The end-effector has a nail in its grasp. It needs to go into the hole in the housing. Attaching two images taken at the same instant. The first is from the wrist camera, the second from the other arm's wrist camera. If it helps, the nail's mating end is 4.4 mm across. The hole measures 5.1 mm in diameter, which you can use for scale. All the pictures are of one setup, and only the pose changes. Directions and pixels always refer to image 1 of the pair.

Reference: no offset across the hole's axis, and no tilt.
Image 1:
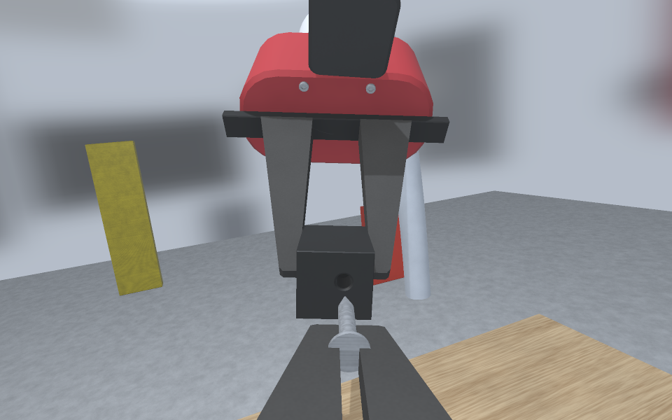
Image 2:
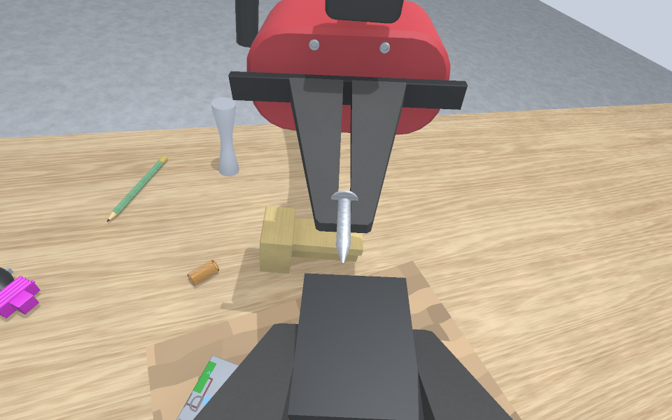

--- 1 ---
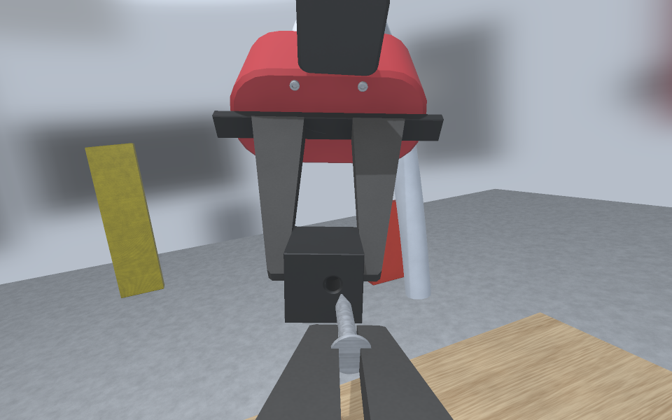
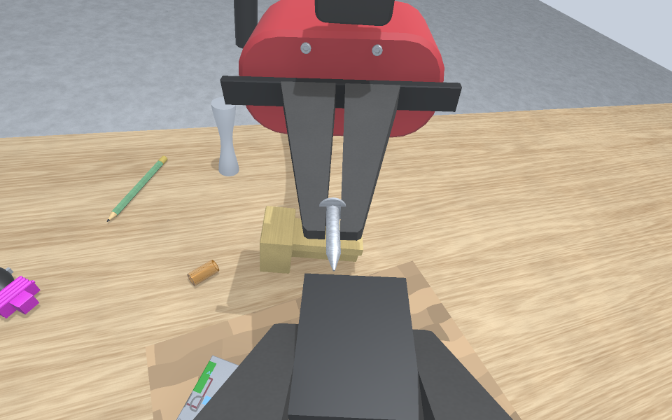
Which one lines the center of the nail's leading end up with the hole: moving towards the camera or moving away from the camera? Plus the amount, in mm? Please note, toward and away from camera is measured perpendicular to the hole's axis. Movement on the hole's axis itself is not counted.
0 mm
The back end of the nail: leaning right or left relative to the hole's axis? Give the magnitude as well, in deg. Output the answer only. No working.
right, 3°
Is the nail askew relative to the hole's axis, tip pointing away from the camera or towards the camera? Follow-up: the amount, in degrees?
towards, 3°
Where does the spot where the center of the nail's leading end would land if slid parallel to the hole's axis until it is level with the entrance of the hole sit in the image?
(340, 283)
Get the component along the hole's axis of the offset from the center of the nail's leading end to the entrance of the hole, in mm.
8 mm

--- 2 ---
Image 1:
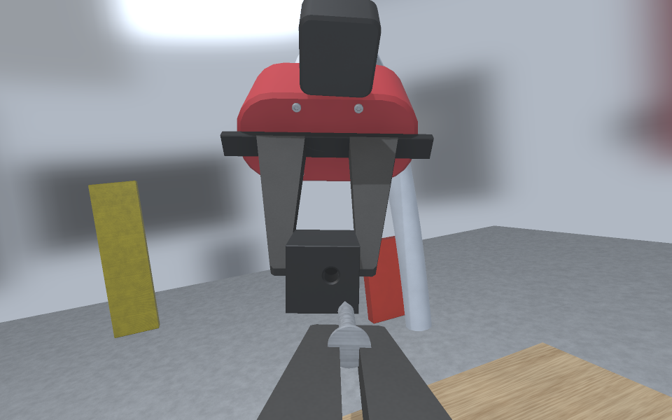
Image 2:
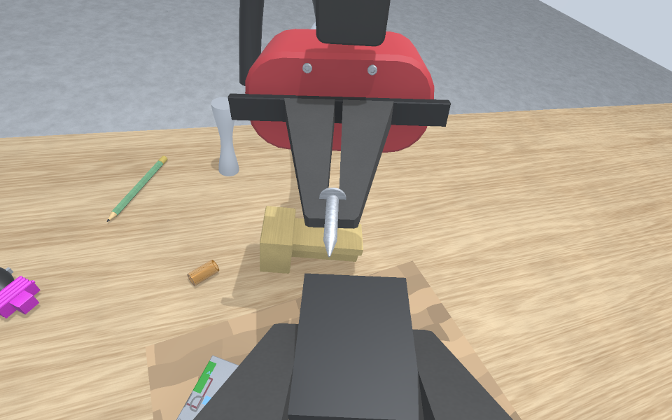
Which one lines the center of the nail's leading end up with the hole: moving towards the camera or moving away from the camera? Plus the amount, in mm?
towards, 4 mm
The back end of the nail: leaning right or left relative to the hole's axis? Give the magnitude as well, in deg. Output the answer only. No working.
0°
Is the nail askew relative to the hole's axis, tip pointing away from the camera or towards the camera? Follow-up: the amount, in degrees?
0°
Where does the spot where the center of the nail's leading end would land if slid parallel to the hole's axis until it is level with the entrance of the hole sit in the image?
(343, 284)
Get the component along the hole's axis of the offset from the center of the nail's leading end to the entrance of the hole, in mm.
16 mm

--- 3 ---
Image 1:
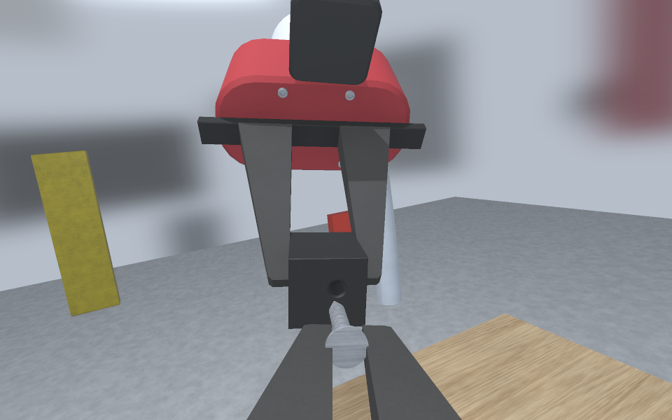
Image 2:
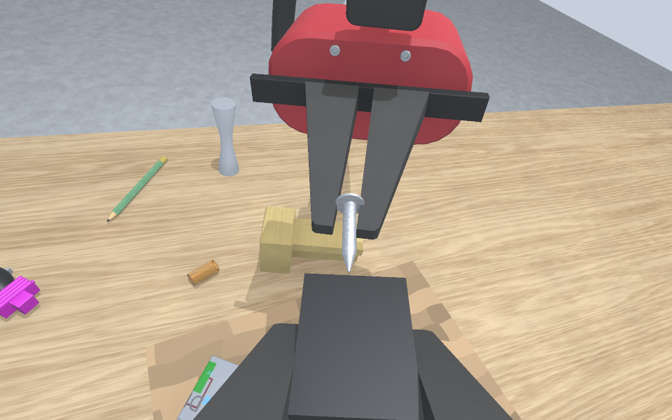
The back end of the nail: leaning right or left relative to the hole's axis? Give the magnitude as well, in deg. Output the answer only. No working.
right, 1°
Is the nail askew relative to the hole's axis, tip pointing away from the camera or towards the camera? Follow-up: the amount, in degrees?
away, 4°
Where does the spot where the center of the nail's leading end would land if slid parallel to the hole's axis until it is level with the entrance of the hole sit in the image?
(331, 290)
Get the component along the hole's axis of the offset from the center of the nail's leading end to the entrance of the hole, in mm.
8 mm

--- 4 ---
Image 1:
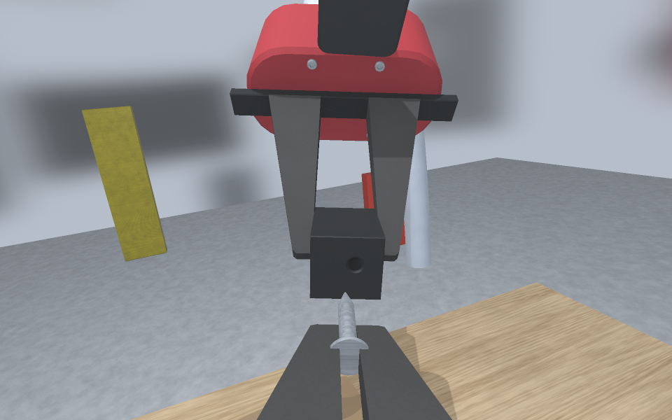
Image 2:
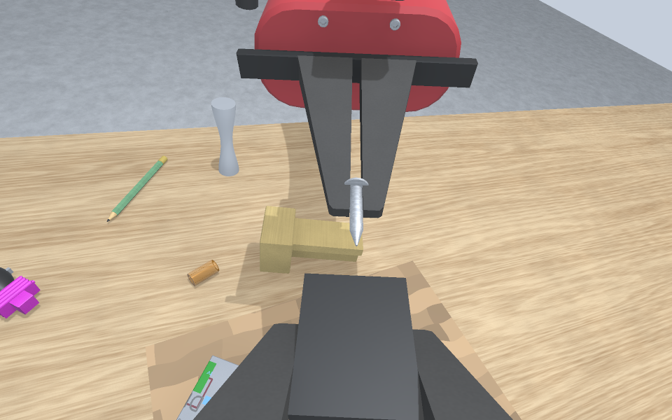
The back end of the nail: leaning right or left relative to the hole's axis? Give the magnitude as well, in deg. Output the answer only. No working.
0°
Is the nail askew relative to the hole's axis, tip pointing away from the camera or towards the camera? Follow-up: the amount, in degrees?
0°
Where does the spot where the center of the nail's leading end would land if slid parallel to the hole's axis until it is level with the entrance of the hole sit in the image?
(343, 264)
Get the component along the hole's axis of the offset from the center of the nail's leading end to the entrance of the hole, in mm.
18 mm
